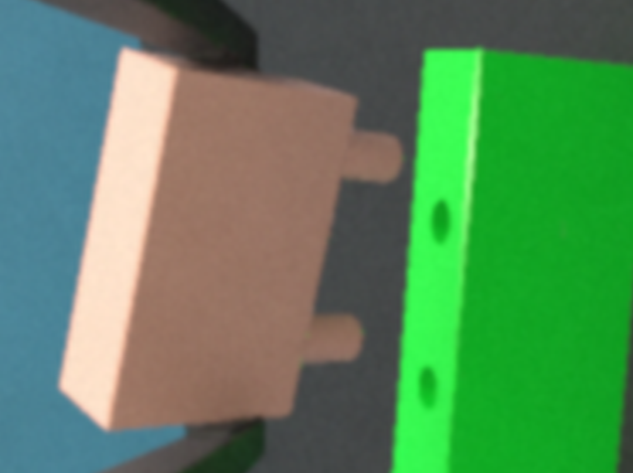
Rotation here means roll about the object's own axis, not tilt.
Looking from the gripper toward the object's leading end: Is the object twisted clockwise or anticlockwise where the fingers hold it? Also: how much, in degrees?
Clockwise, 17°
